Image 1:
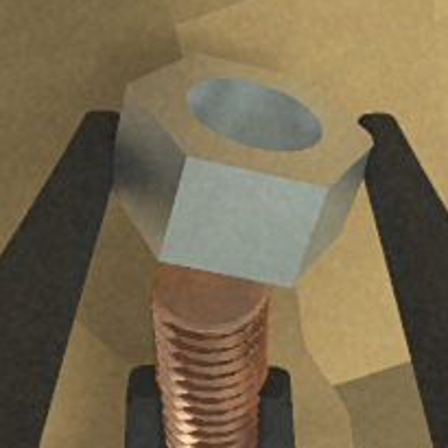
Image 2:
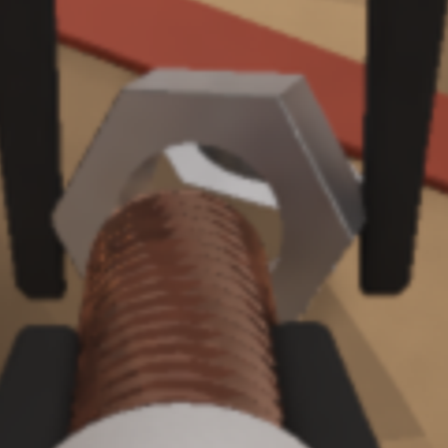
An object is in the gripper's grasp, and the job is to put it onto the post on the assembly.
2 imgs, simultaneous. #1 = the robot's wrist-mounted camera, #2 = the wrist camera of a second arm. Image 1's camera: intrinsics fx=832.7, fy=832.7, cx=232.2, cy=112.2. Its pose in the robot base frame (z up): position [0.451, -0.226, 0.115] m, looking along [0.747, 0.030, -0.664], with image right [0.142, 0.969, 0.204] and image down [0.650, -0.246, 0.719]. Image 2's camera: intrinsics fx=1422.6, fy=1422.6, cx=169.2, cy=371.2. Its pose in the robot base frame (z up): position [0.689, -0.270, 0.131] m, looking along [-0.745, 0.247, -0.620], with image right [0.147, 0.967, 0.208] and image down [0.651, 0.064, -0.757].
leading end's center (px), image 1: (225, 208)
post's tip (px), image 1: (210, 280)
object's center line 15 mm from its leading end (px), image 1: (251, 124)
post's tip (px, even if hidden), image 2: (176, 270)
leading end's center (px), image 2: (196, 229)
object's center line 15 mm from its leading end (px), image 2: (223, 201)
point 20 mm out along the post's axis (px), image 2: (175, 204)
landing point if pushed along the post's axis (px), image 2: (199, 279)
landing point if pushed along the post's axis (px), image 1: (225, 275)
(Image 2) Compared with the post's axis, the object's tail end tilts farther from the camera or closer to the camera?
farther
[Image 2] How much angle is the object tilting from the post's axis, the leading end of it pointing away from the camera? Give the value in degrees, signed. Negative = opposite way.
-8
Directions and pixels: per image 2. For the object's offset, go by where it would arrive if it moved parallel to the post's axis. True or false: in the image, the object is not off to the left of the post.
True
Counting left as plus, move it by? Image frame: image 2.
2.4 mm
